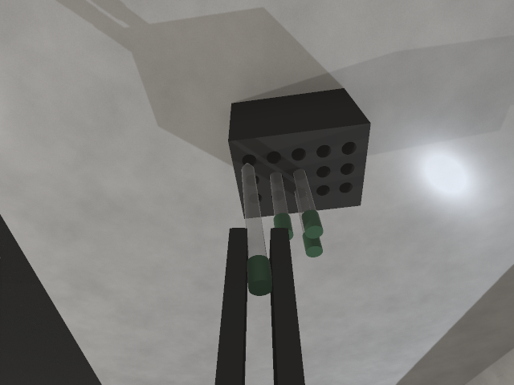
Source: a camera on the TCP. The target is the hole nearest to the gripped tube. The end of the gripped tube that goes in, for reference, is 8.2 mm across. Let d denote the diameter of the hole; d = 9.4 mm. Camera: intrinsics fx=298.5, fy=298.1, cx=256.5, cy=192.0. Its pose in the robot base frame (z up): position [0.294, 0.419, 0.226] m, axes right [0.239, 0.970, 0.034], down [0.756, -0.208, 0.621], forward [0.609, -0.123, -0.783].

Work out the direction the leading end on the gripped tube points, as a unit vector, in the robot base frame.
[0.04, -0.06, -1.00]

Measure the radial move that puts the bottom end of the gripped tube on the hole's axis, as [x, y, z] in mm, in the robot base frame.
[-2.2, 2.0, 0.0]

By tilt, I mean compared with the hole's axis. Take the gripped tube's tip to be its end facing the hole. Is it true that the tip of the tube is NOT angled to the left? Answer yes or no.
no

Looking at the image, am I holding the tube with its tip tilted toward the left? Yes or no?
Yes

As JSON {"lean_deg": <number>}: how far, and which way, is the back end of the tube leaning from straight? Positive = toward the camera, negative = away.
{"lean_deg": 3}

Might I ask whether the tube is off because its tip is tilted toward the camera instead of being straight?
No

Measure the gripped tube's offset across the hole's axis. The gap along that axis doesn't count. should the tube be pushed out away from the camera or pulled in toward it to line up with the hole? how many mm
pulled in toward the camera, 2.6 mm

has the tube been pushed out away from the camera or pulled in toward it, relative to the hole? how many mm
pushed out away from the camera, 2.6 mm

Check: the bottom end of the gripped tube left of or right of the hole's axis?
Left
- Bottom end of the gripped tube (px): x=247, y=164
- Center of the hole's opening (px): x=249, y=160
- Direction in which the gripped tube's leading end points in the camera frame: [-0.08, -0.58, 0.81]
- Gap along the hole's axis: 0.2 mm
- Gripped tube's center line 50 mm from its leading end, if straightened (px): x=248, y=216
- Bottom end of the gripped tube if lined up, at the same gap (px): x=249, y=160
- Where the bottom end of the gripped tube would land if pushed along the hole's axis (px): x=247, y=164
